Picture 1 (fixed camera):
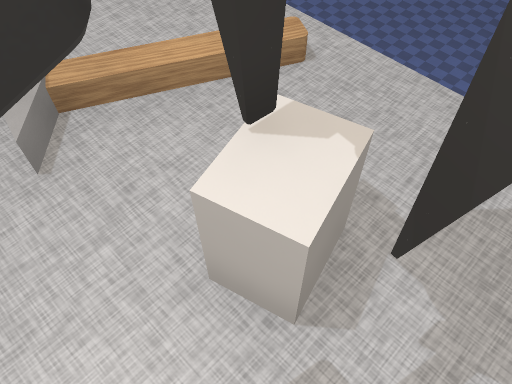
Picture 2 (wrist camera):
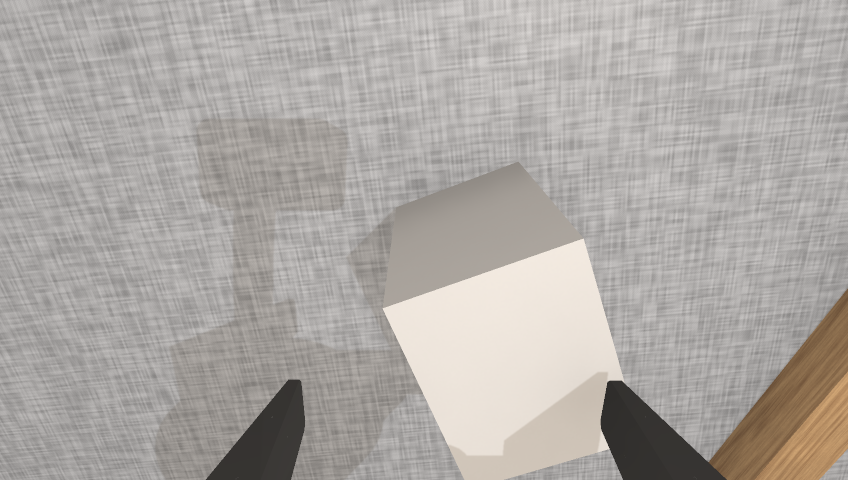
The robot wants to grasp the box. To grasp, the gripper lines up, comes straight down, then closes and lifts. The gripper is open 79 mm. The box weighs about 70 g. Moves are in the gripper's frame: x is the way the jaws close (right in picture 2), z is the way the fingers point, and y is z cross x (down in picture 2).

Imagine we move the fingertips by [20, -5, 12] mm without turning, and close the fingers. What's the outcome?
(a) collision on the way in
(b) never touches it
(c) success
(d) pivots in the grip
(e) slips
c

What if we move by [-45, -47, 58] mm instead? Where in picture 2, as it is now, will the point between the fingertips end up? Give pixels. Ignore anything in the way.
[314, 170]

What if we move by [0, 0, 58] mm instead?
[443, 296]
